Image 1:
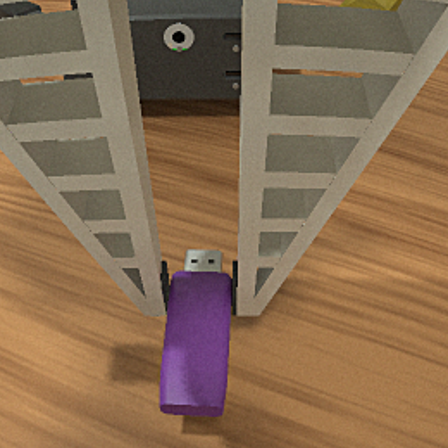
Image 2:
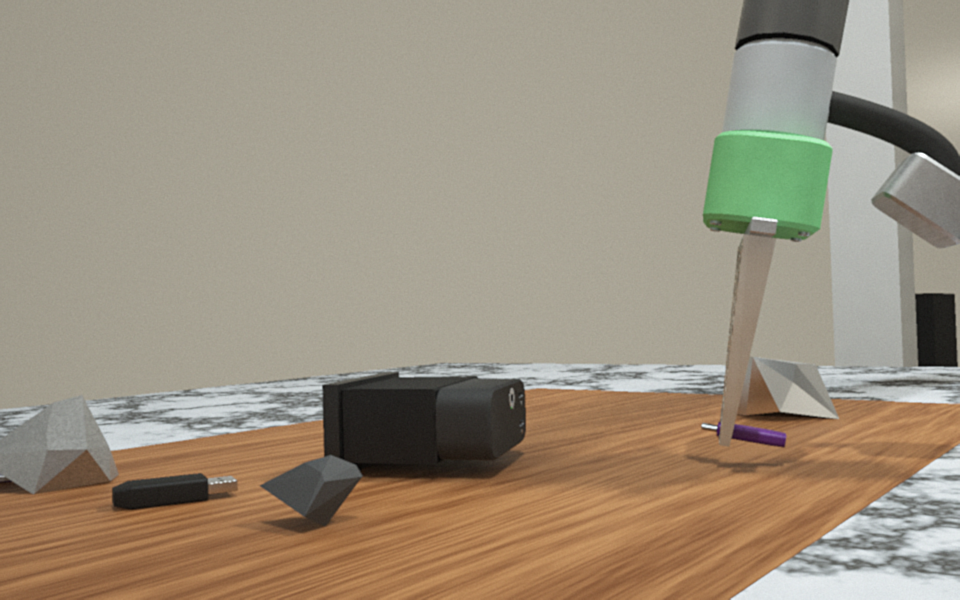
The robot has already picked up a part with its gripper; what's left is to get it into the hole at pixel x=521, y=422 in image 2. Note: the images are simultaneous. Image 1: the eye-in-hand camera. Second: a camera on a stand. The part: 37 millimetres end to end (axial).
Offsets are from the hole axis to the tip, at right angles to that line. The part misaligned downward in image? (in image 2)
Yes

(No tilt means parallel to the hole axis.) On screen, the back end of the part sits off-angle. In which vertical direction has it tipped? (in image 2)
Down

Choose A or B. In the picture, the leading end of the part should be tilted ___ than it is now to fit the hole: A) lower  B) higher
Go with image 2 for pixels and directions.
A

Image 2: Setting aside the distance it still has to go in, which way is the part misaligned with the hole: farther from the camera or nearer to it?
Nearer

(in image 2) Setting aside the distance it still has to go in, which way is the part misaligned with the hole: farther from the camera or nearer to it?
Nearer
